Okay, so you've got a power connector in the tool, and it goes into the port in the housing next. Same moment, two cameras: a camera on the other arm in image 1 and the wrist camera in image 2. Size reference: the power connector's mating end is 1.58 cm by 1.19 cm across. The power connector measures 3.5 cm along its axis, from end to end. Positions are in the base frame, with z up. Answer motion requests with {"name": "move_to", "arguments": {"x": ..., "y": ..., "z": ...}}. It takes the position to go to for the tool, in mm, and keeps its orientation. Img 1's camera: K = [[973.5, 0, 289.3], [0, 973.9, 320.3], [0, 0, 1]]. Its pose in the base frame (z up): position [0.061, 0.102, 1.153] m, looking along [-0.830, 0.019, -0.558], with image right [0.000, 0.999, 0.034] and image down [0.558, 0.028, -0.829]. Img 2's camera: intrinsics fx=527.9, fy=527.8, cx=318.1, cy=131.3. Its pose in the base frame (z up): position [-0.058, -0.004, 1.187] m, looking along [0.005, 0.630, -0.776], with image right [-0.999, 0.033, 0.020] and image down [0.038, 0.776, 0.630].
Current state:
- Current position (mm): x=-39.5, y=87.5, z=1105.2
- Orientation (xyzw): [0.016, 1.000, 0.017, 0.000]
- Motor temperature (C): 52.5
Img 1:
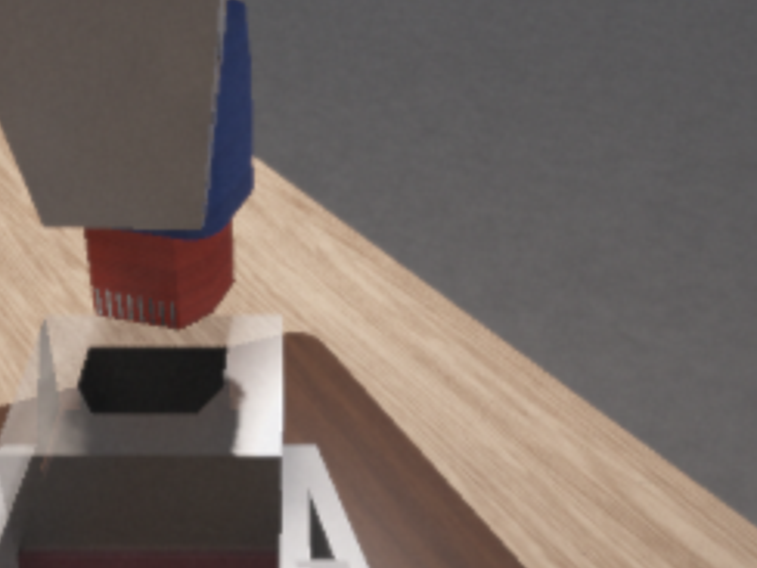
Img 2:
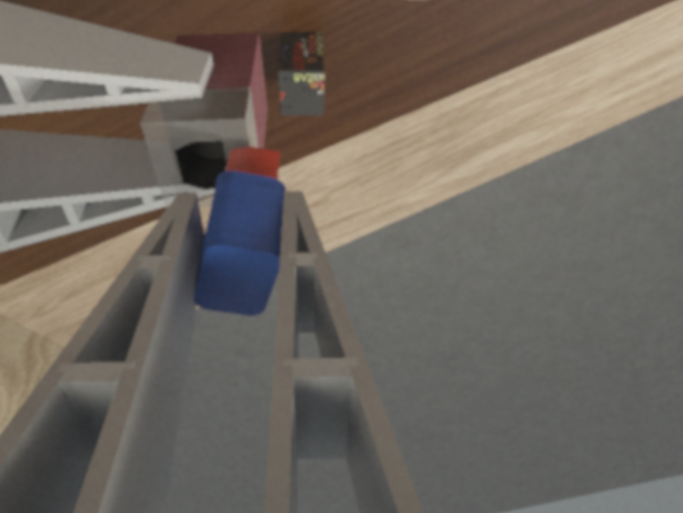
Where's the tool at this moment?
x=-39.5, y=87.5, z=1105.2

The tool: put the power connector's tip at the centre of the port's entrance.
{"name": "move_to", "arguments": {"x": -26.8, "y": 88.1, "z": 1102.6}}
